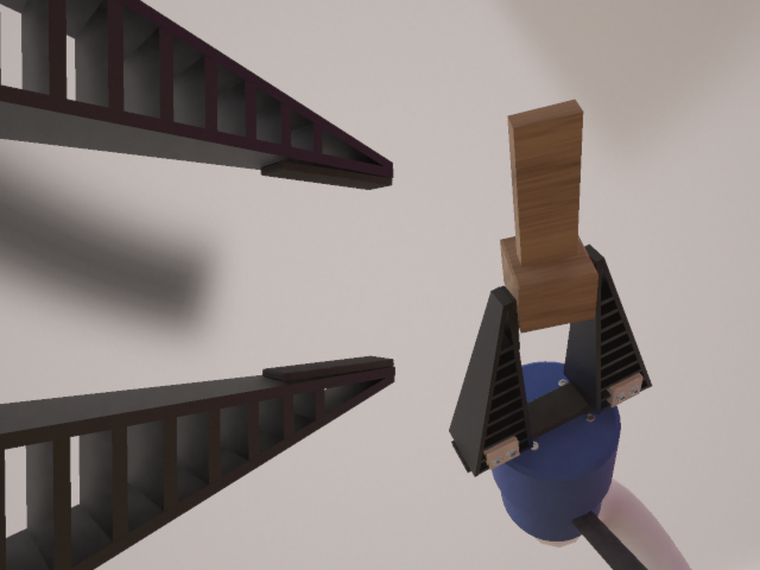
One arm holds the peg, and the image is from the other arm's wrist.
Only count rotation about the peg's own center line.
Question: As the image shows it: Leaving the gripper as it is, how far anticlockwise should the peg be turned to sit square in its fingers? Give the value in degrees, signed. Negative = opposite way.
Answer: 17.3

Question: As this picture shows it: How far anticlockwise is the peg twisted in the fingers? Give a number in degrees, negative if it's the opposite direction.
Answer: -17.3

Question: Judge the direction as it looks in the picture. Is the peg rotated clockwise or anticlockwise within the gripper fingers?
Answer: clockwise

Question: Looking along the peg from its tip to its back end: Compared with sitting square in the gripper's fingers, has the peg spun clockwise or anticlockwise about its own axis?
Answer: clockwise
